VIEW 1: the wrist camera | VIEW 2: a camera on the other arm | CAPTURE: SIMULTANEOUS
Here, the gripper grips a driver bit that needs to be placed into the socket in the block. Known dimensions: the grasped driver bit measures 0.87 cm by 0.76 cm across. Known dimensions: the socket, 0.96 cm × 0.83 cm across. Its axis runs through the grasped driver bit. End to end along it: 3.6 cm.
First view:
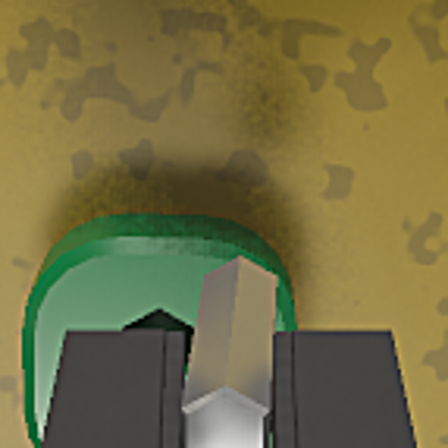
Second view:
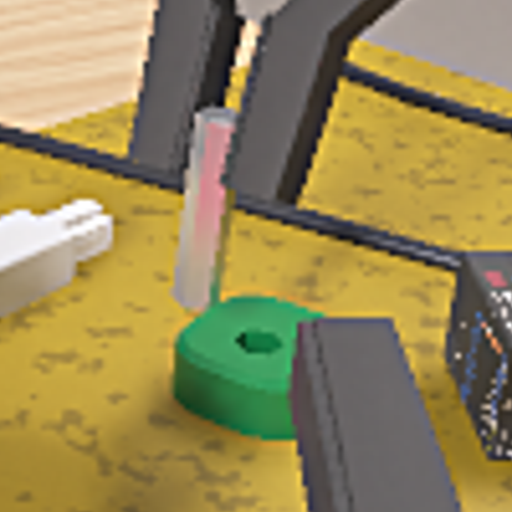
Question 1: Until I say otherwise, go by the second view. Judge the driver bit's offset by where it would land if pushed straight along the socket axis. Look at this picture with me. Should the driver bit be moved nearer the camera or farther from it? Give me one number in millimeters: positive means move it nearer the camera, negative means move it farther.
-4 mm

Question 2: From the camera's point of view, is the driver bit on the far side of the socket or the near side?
The near side

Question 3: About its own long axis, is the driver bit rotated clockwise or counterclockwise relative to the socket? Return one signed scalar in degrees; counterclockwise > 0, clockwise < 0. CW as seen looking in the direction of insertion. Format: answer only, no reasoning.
1

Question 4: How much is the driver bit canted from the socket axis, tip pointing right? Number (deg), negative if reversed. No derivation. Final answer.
-3

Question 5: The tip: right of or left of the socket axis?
left

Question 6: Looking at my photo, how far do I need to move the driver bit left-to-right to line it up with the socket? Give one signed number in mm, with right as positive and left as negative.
+12 mm
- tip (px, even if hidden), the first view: (240,294)
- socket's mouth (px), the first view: (159,348)
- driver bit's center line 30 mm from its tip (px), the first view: (228,407)
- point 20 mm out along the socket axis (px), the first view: (152,414)
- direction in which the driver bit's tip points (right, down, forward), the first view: [0.04, -0.34, 0.94]
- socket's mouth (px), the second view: (258,342)
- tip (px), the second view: (195,301)
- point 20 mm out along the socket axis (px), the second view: (268,245)
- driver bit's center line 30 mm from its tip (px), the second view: (216,147)
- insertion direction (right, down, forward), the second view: [-0.02, 0.87, 0.48]
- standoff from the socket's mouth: 10 mm
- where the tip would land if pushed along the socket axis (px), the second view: (191,347)
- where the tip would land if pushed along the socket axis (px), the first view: (239,268)
